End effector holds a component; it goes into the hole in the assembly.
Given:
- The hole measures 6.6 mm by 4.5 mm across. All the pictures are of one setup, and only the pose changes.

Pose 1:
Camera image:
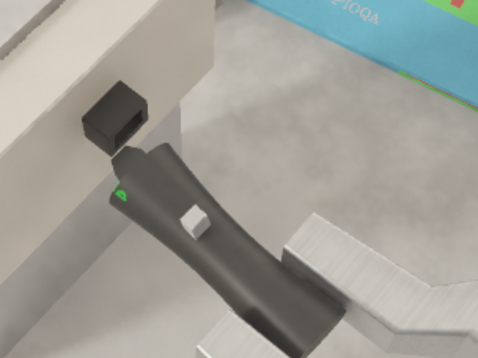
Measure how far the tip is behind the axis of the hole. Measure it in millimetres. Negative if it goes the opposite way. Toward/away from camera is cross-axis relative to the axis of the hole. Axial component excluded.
-1.3
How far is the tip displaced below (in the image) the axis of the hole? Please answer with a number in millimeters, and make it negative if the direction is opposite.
4.3
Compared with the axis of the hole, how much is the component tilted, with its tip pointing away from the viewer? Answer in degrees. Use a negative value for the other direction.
-2

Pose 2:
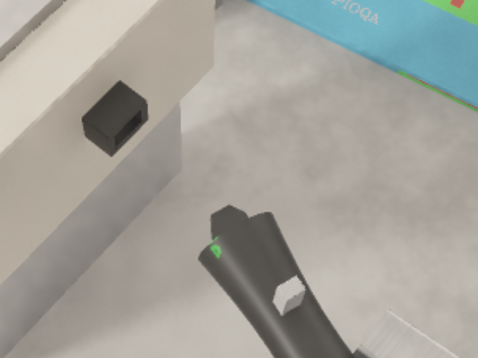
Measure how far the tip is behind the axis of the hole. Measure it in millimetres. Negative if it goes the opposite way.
-2.9
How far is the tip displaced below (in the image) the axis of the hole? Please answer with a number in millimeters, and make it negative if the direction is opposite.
1.7
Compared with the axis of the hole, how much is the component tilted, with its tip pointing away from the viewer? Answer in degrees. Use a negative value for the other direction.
4

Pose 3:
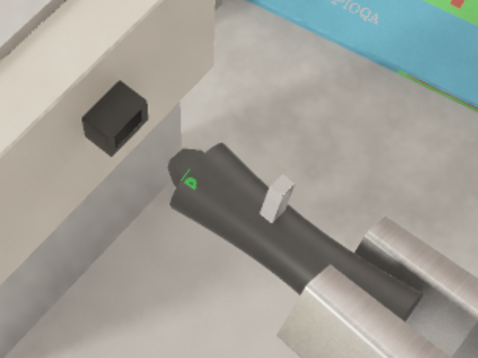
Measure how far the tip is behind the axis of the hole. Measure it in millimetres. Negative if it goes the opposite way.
-2.3
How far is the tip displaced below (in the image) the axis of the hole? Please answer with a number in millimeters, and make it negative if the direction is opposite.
-0.8
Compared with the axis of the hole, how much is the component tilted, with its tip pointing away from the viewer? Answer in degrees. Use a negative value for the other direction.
0

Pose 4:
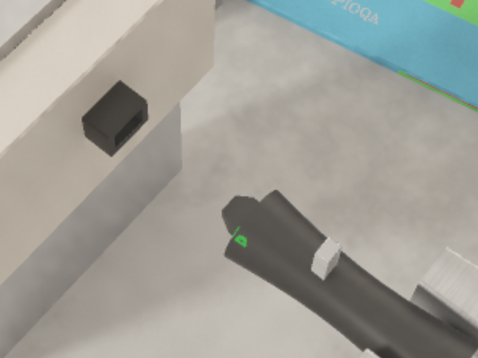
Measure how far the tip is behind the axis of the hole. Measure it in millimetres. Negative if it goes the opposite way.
0.0
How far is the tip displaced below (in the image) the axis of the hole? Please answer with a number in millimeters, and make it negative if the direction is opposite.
0.0
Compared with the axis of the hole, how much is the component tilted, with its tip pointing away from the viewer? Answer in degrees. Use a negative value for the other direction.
0

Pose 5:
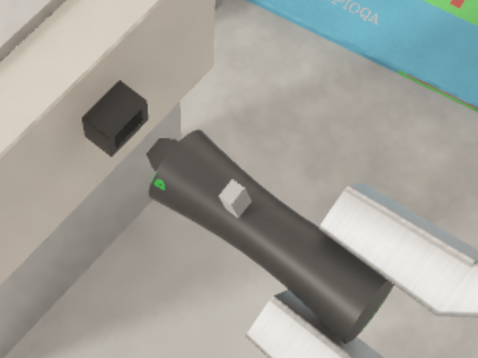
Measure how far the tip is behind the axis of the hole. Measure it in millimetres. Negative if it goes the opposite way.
0.0
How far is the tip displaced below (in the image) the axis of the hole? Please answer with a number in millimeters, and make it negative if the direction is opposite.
0.0
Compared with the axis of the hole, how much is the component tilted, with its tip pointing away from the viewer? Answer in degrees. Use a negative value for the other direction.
3

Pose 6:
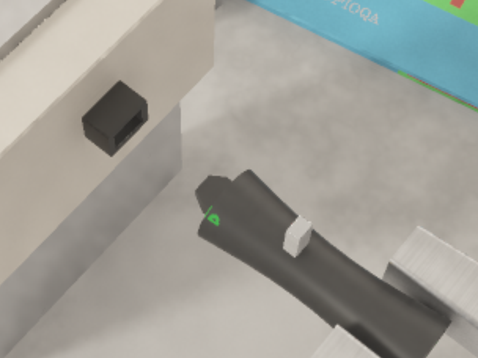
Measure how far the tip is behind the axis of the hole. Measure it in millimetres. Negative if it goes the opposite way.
-0.2
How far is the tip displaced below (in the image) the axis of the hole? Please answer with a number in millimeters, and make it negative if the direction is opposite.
0.0
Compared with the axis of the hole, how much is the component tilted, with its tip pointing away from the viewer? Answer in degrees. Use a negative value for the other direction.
0

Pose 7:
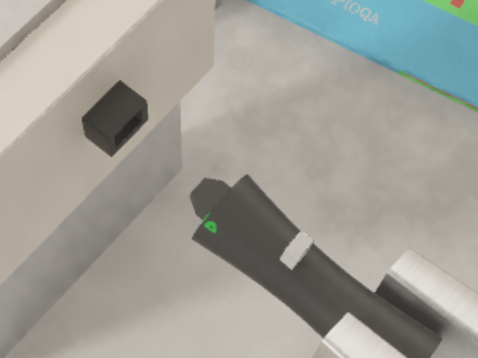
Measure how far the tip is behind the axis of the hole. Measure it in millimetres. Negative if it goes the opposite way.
-3.1
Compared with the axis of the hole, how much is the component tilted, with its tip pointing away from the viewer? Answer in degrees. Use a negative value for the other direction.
-7

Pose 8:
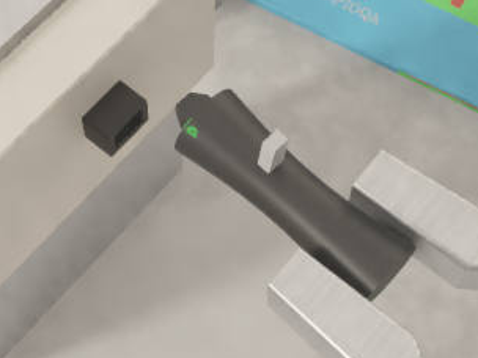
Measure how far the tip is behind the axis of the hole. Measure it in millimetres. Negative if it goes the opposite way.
0.0
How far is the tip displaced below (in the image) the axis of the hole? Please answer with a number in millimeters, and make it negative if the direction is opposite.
-9.0
